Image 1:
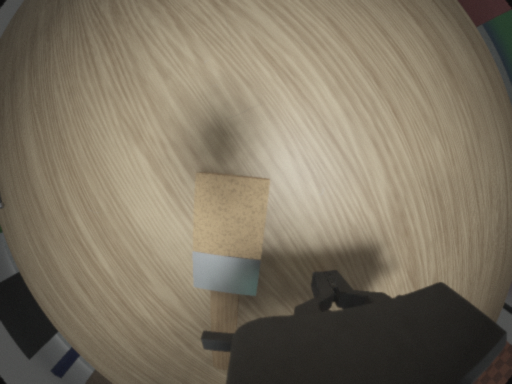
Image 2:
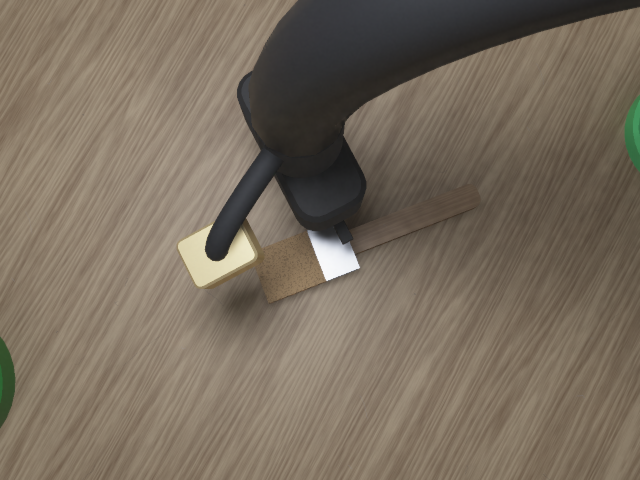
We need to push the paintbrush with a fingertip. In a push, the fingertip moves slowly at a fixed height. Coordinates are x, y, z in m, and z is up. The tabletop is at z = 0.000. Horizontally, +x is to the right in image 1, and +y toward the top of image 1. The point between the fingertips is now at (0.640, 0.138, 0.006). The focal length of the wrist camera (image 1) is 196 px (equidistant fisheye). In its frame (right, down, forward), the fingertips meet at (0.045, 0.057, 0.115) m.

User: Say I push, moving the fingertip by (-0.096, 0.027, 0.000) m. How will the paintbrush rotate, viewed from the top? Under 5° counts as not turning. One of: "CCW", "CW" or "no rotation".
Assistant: CCW

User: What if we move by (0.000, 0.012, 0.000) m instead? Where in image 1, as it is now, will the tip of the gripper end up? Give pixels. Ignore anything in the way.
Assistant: (326, 263)

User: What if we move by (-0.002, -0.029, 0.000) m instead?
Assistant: (315, 310)
